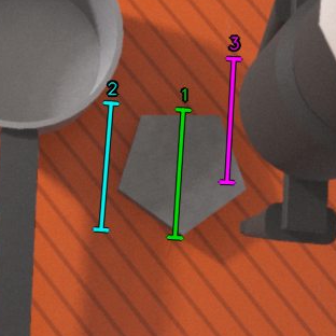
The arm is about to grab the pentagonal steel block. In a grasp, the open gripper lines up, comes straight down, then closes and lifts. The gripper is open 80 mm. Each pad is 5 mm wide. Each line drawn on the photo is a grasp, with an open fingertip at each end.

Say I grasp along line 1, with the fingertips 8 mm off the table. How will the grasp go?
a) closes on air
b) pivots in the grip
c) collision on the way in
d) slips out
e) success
e
